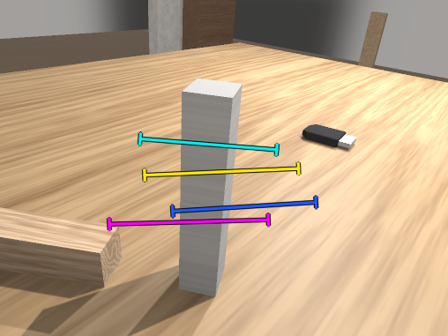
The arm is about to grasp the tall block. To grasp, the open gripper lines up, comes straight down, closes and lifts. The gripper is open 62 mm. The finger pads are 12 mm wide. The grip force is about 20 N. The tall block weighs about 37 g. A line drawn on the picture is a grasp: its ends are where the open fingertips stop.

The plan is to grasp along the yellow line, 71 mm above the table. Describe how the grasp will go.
A finger catches its edge, and pushes it aside.
